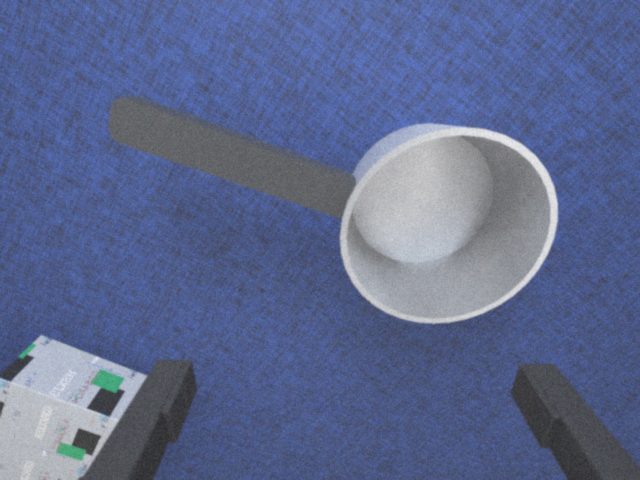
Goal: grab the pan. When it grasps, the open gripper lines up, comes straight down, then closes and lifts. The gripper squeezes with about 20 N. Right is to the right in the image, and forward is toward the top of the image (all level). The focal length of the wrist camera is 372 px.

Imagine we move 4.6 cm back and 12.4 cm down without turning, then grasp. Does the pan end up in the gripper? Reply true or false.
false
